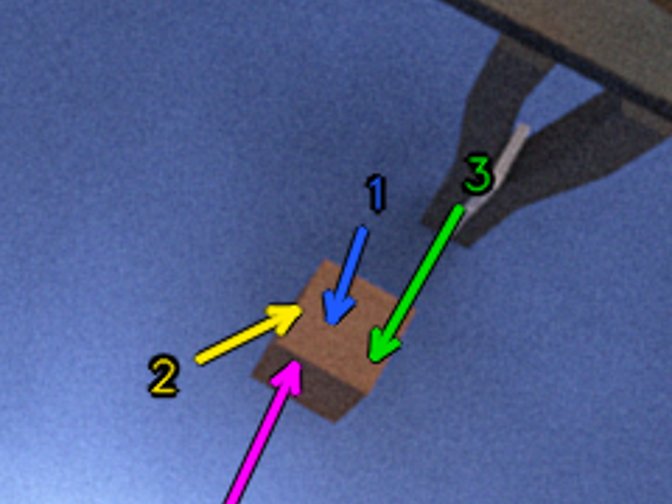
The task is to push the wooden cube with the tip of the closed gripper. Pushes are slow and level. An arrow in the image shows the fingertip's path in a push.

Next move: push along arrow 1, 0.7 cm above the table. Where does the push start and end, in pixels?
From [362, 230] to [332, 319]

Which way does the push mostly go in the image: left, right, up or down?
down

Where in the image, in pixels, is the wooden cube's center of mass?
[330, 344]

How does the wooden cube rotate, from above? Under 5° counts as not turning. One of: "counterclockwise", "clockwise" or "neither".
neither
